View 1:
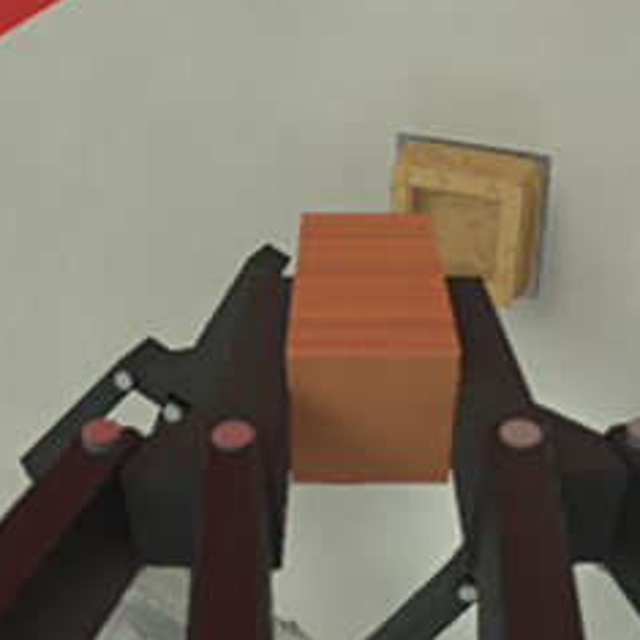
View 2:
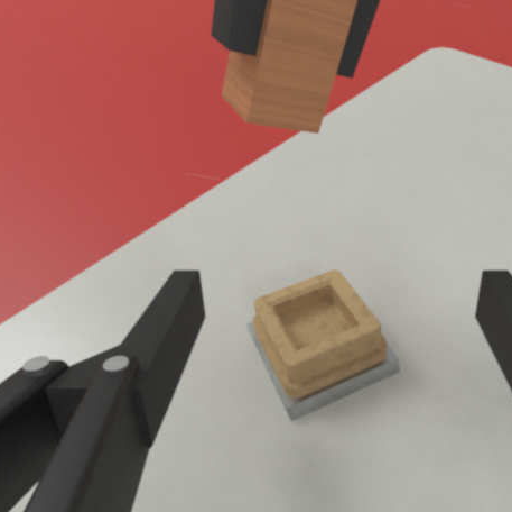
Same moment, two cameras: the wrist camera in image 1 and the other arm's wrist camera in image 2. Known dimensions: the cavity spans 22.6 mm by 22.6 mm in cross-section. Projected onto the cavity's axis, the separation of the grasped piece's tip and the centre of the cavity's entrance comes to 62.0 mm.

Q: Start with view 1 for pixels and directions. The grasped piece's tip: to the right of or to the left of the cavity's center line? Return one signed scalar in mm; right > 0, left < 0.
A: +1
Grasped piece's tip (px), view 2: (269, 114)
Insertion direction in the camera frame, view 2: [0.07, 0.75, 0.66]
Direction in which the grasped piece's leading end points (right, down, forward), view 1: [0.00, -0.46, 0.89]
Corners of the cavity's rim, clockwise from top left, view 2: (272, 303), (330, 281), (360, 321), (297, 347)
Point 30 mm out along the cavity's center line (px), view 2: (306, 242)
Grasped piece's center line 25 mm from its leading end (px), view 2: (291, 21)
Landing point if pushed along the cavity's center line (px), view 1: (461, 160)

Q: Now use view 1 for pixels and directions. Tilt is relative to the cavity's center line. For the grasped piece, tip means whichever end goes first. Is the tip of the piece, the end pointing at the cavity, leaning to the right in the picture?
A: No
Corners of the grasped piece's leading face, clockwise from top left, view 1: (301, 211), (428, 212), (423, 321), (304, 321)
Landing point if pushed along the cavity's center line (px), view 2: (293, 275)
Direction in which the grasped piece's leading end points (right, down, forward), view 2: [-0.29, 0.83, 0.49]
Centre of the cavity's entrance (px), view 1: (451, 238)

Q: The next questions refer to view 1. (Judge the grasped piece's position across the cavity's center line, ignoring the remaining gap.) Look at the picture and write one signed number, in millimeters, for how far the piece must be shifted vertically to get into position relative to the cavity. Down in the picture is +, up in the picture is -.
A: +21 mm

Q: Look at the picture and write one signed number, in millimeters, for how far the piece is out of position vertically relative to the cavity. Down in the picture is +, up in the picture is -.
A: -21 mm
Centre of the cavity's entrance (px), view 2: (314, 312)
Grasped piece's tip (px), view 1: (364, 268)
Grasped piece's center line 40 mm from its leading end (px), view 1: (370, 400)
